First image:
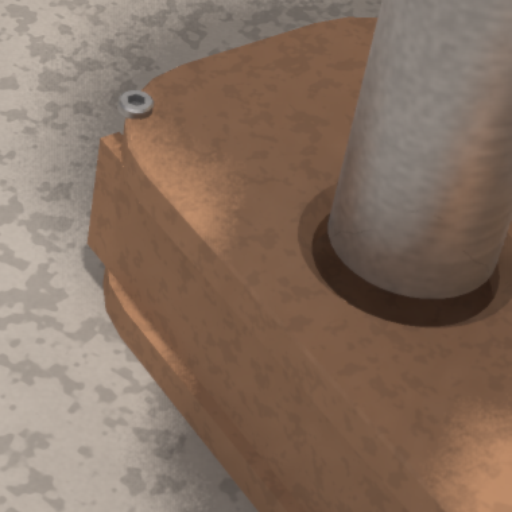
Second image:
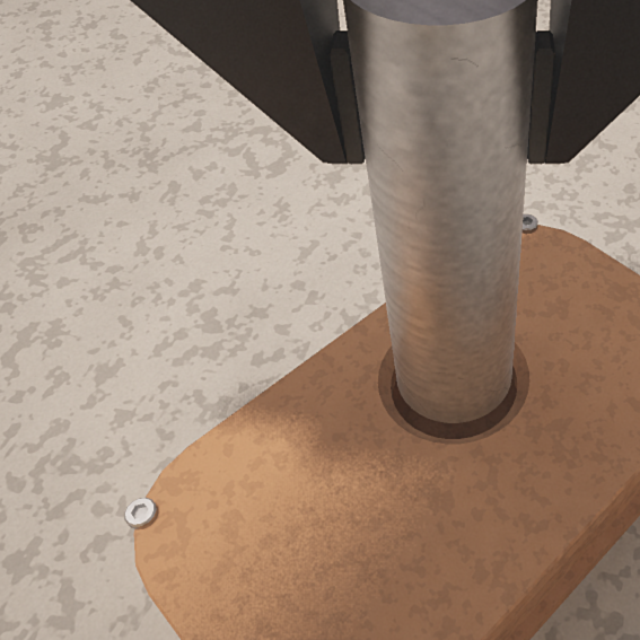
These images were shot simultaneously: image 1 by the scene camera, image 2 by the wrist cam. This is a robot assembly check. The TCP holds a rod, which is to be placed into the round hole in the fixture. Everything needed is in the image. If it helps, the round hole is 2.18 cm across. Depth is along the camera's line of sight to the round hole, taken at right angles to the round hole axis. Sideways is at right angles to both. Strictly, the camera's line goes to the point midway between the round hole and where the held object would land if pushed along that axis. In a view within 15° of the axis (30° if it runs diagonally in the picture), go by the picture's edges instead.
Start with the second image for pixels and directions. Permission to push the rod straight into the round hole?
Yes. It's lined up and straight, so guide it straight in.
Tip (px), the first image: (411,239)
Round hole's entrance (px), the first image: (408,247)
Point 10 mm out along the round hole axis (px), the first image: (426,186)
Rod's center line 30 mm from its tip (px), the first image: (469,38)
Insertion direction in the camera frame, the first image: [0.00, 0.76, 0.65]
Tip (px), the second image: (454,372)
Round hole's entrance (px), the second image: (453,376)
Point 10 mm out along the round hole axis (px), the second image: (452,341)
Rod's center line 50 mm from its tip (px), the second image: (445,131)
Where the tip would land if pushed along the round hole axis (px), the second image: (454,377)
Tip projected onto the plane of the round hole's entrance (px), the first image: (409,247)

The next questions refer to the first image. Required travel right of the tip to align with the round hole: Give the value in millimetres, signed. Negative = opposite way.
0
